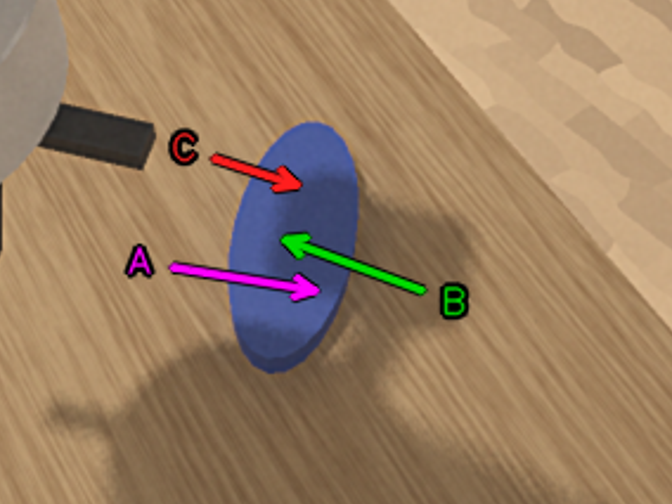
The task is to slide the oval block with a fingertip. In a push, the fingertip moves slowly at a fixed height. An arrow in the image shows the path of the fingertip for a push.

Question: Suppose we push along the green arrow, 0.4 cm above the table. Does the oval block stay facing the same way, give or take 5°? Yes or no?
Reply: Yes
